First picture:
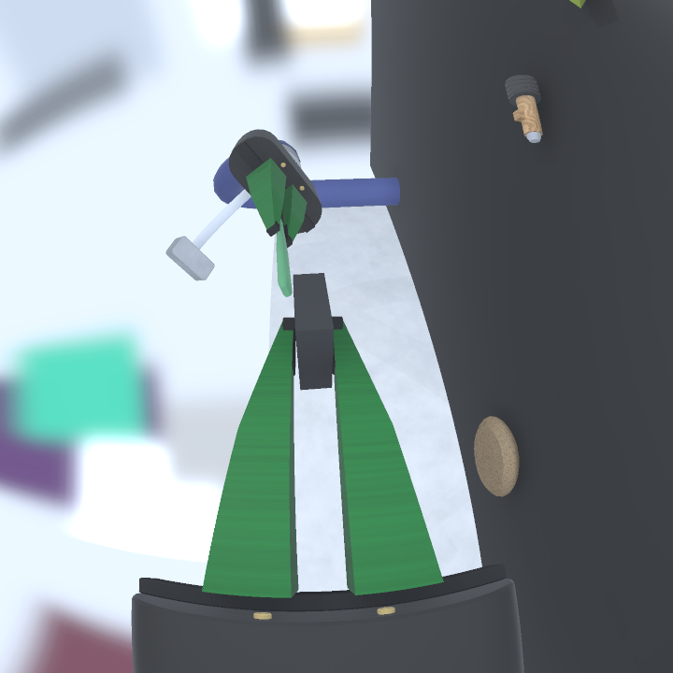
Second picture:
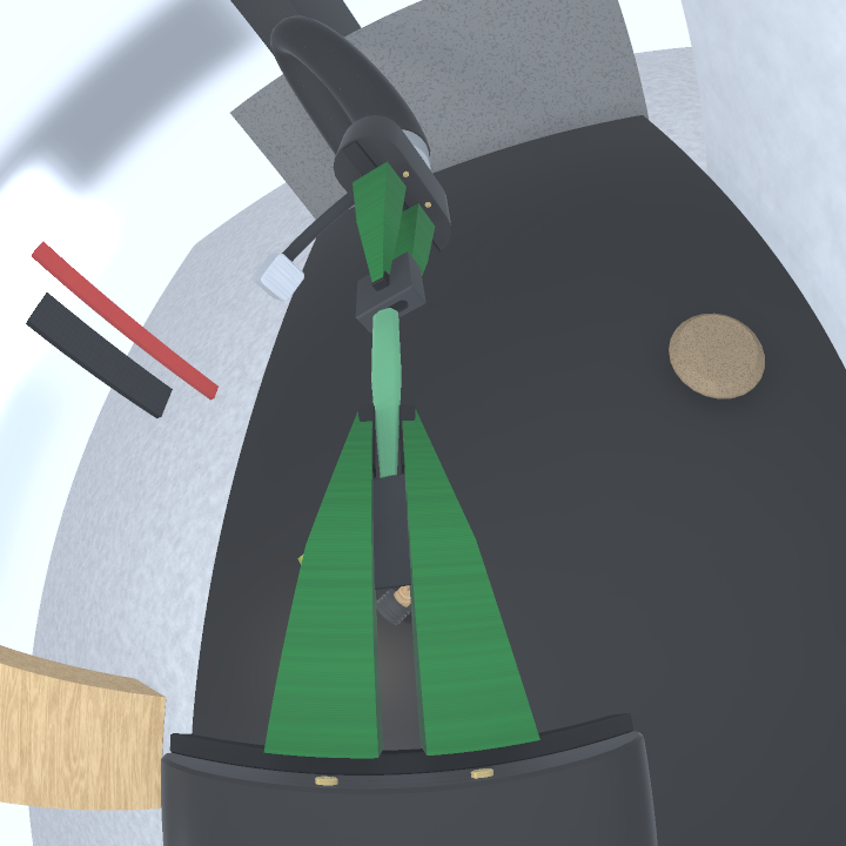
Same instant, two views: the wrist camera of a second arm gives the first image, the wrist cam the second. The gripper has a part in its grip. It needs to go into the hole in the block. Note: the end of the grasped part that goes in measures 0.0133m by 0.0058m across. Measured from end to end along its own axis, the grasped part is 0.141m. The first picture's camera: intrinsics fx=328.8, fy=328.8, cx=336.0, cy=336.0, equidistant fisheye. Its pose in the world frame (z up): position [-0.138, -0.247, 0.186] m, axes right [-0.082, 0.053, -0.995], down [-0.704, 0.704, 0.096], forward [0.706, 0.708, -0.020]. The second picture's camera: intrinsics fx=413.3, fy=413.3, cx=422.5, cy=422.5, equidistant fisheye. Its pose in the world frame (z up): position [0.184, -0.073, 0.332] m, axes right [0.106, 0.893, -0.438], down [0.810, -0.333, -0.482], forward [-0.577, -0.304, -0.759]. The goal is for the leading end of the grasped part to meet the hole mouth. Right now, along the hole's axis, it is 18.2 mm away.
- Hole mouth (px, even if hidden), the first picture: (310, 309)
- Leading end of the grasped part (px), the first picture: (285, 291)
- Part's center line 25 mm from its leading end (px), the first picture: (283, 268)
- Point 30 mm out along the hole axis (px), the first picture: (306, 278)
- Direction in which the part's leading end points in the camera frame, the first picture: [0.17, 0.69, -0.71]
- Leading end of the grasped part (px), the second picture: (385, 311)
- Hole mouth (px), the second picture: (396, 308)
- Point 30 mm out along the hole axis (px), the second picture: (399, 342)
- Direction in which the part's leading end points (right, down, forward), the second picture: [-0.07, -0.76, 0.64]
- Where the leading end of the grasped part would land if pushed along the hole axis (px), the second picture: (385, 292)
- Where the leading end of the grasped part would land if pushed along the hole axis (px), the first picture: (285, 312)

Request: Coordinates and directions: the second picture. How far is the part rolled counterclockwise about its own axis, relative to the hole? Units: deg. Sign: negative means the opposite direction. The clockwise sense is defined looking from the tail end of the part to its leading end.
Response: -17

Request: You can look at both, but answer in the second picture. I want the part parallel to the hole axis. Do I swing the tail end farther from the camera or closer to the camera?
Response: Farther

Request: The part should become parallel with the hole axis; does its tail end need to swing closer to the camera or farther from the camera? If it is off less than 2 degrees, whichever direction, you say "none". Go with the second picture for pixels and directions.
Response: Farther

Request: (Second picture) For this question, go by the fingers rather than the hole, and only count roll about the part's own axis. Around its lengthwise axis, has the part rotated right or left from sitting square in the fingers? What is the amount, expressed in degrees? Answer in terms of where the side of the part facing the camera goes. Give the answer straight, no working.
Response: 17 degrees left

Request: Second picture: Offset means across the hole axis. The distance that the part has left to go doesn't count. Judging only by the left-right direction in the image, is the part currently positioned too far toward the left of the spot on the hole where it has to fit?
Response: Yes

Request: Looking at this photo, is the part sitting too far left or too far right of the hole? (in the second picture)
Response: It's sitting too far left.

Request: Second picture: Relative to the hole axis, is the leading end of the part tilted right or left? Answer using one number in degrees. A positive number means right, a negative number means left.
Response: +1

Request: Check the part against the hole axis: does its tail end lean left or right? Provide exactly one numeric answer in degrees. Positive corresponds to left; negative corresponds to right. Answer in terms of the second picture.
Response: +1

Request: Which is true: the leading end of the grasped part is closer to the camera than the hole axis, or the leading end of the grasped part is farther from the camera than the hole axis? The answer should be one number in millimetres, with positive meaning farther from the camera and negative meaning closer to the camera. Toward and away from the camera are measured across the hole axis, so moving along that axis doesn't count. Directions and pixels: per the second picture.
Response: -11.5

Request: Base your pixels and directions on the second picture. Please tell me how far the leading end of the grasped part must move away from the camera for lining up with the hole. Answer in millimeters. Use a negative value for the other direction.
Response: +11.5

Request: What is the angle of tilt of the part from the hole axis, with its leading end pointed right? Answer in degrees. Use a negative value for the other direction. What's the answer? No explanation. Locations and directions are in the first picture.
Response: +3

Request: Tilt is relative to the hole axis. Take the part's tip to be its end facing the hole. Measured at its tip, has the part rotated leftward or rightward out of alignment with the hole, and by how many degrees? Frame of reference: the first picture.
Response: Rightward, 3°
